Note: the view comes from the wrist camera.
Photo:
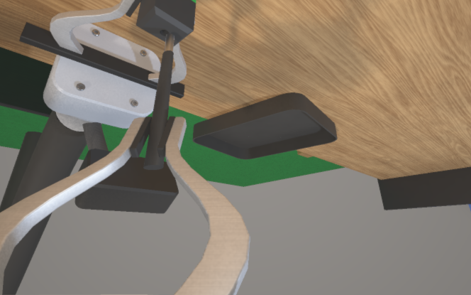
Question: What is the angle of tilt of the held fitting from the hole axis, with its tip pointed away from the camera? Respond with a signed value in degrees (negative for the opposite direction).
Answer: 0
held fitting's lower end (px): [170, 36]
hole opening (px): [164, 33]
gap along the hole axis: 2.7 mm
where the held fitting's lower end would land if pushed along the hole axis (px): [171, 31]

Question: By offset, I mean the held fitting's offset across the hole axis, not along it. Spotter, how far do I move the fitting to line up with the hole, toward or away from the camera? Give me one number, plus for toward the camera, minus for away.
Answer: -1.9 mm

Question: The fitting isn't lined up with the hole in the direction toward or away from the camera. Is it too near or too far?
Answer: Too near
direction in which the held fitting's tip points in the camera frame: [-0.01, -0.91, 0.42]

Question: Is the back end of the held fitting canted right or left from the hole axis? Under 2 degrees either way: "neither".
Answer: neither
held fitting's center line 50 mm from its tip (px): [157, 136]
